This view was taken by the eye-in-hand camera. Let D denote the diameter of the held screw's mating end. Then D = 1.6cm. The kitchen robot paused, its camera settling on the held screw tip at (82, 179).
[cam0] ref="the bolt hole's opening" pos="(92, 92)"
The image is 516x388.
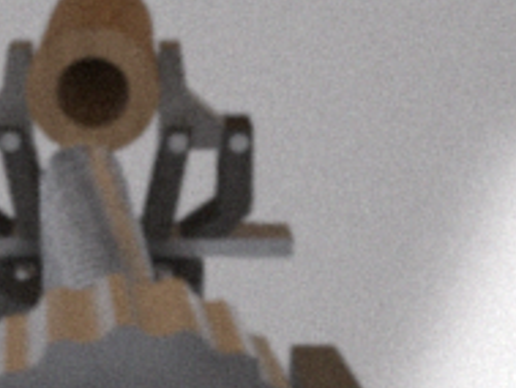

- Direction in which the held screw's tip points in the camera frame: [-0.10, -0.33, 0.94]
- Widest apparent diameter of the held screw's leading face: 78 px
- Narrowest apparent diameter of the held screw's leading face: 72 px
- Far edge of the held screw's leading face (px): (78, 215)
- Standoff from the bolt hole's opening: 51.2 mm
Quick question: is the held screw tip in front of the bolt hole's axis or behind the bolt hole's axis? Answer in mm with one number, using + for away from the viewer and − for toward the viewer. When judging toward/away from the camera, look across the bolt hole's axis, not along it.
+2.5
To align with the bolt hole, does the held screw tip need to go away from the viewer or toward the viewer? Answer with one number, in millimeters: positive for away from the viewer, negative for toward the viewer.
-2.5
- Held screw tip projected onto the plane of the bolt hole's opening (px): (92, 103)
